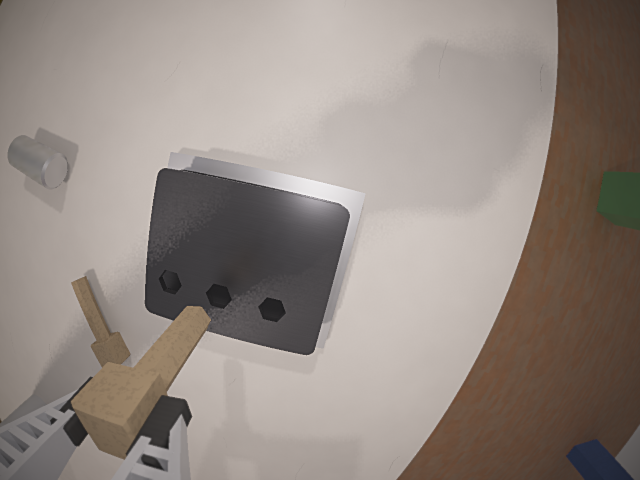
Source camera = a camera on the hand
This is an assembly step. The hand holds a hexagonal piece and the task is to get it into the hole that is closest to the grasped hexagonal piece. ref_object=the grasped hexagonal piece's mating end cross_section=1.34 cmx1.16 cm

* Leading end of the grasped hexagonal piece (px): [196, 318]
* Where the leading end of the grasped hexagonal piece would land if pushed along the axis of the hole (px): [213, 298]
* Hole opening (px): [218, 296]
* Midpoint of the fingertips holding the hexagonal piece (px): [136, 396]
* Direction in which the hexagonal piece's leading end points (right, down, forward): [0.00, -0.24, 0.97]
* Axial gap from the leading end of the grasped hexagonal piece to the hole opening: 23.4 mm
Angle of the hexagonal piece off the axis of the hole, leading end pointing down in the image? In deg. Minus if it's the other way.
-3
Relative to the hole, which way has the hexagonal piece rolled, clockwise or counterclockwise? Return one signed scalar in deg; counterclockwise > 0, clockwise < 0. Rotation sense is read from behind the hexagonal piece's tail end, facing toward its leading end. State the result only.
14
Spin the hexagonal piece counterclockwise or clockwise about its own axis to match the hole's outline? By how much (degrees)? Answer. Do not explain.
Clockwise, 14°
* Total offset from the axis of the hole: 3.0 mm
